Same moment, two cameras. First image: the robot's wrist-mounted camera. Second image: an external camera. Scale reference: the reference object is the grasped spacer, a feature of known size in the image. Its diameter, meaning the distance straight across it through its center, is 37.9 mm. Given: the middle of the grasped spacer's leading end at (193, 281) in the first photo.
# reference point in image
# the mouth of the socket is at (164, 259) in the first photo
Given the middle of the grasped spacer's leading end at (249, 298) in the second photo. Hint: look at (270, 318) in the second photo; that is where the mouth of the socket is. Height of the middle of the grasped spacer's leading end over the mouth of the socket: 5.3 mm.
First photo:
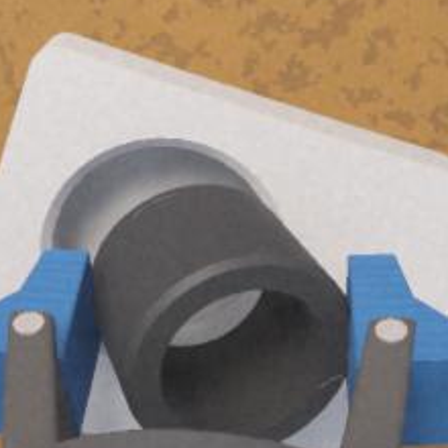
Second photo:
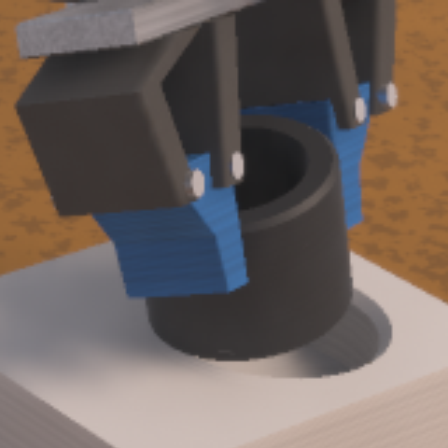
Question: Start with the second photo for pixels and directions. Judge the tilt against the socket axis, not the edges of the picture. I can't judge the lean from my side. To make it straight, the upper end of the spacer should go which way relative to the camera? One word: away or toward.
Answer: away
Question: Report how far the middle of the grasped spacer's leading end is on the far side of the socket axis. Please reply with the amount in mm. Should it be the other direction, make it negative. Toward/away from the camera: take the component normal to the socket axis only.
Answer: -3.7
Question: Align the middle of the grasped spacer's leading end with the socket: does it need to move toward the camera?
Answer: No
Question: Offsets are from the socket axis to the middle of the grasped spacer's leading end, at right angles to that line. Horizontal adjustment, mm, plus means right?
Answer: 4.3 mm
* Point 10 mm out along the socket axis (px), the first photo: (164, 278)
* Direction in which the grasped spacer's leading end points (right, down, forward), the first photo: [-0.37, -0.20, 0.91]
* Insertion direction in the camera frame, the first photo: [-0.14, -0.06, 0.99]
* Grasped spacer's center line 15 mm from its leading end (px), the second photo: (240, 231)
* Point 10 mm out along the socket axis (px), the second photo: (277, 270)
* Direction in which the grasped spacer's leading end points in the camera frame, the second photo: [0.19, 0.73, 0.66]
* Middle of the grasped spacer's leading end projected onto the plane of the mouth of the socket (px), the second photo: (245, 324)
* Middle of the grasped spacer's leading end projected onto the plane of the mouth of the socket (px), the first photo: (192, 271)
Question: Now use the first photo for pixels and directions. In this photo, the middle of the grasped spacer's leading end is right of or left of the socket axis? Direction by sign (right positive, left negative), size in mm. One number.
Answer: 4.9
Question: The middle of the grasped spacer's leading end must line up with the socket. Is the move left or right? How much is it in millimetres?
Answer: 4.9 mm left
